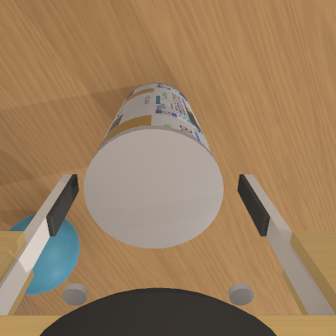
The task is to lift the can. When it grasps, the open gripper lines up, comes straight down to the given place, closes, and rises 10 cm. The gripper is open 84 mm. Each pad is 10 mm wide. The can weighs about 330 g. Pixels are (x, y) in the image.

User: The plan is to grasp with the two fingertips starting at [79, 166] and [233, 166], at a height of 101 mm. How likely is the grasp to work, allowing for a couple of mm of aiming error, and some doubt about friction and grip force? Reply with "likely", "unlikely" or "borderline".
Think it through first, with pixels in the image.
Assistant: Way in: clear.
The fingers overlap it by 21 mm from their tips.
Width at the pads: 65 mm
Once gripped, the pads press on it head-on.
Weight: about 330 g
Center of mass: [155, 144], 4 mm horizontally from the middle of where it's gripped
The pads can hold that.
Answer: likely
